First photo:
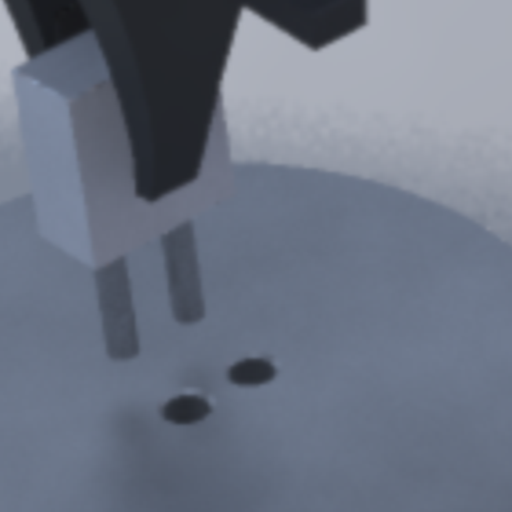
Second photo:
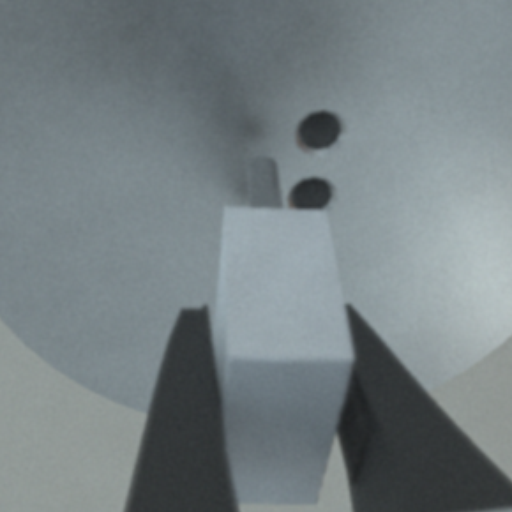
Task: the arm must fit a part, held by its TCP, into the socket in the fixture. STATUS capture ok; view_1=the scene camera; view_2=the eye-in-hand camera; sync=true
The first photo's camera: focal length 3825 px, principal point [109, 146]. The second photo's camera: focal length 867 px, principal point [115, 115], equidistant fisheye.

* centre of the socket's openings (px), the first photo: [218, 386]
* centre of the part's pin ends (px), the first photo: [156, 332]
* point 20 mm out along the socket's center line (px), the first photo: [206, 273]
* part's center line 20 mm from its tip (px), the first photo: [138, 216]
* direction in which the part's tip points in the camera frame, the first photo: [0.13, 0.84, 0.52]
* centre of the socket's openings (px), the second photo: [316, 166]
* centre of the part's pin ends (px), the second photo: [259, 202]
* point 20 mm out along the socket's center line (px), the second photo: [338, 239]
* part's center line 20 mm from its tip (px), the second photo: [266, 284]
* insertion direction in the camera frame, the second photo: [0.04, -0.46, 0.89]
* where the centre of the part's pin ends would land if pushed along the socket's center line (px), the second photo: [255, 181]
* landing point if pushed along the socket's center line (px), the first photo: [160, 366]

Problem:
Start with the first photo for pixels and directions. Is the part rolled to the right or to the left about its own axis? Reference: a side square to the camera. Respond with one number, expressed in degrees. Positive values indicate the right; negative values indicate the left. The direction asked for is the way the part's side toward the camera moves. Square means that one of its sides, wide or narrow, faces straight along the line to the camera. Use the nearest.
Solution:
+33.1

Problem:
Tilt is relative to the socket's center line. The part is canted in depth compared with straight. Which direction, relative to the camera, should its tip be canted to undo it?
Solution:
Away from the camera

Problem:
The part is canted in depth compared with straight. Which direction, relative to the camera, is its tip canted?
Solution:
Toward the camera

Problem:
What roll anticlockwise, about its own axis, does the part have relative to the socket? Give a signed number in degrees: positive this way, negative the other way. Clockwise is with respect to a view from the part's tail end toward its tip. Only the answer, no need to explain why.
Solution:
0.0

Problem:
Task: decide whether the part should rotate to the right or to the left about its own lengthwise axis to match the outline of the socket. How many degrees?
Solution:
0.0 degrees

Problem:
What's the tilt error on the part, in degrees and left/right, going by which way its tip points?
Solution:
1.8° right

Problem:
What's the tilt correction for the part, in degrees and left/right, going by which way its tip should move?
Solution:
1.8° left

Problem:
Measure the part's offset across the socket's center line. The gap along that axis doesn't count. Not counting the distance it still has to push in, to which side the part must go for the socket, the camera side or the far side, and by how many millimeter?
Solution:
To the camera side, 6 mm.

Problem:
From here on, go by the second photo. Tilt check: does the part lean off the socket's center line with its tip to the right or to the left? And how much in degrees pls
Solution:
2.8 degrees right

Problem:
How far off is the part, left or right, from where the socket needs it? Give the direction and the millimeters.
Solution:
10 mm left

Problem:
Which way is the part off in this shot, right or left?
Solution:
It's off to the left.
